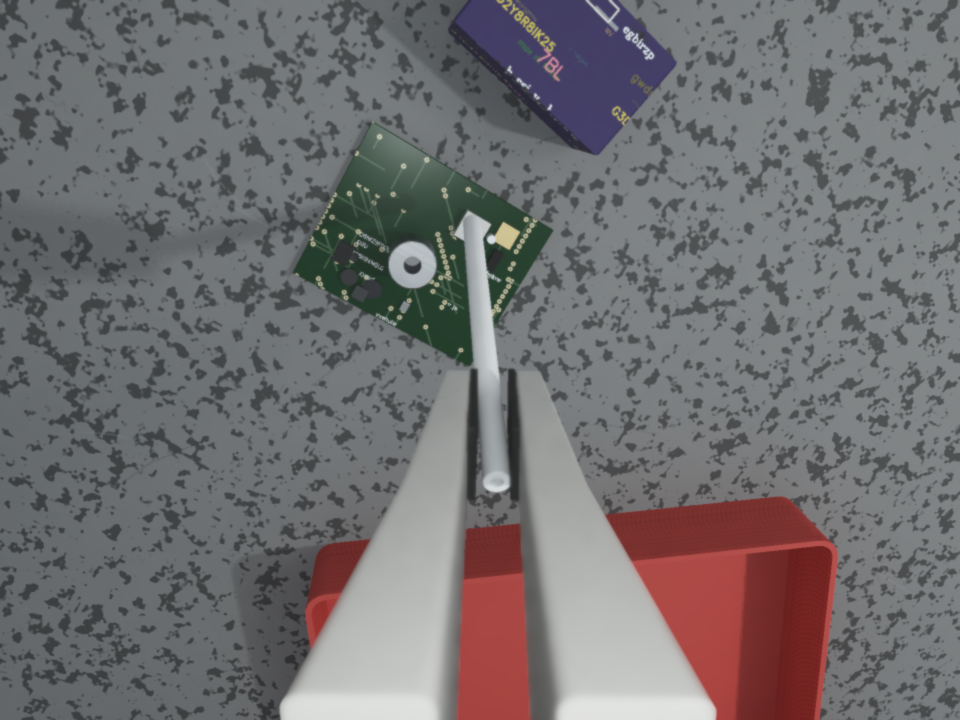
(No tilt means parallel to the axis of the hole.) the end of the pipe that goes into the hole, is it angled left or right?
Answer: right
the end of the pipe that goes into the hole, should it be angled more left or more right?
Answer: left
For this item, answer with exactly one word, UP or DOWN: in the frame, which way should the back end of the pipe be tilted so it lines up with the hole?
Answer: UP
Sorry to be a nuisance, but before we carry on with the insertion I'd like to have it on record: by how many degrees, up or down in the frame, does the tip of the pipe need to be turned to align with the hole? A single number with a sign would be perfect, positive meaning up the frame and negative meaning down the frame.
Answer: -18°
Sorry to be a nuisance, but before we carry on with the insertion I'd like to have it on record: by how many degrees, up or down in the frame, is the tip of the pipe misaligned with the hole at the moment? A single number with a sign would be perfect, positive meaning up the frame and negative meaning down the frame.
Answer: +18°
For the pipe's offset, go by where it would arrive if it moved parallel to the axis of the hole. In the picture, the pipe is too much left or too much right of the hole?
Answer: Too much right
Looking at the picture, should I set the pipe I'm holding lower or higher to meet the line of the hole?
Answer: lower
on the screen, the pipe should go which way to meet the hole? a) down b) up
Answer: a
